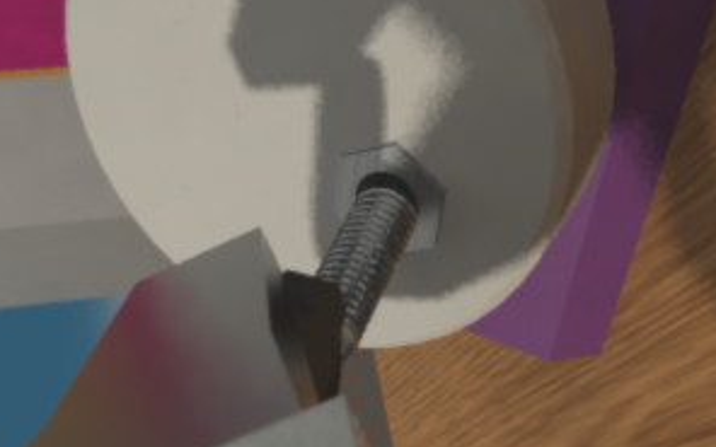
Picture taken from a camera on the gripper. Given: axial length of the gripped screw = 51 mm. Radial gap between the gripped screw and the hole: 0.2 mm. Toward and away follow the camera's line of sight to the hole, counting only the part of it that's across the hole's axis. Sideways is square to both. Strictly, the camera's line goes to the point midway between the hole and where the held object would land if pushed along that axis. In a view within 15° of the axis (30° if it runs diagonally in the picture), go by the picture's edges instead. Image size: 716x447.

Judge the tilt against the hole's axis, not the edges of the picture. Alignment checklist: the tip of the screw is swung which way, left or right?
left
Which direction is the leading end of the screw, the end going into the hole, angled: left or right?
left
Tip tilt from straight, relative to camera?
5° toward the camera.
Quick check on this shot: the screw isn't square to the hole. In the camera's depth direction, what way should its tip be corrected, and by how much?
Away from the camera, 5°
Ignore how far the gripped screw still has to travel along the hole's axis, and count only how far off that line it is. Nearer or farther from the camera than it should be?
nearer
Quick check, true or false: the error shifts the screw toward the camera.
True
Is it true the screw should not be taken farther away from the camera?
No
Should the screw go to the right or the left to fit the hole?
It should go to the left.
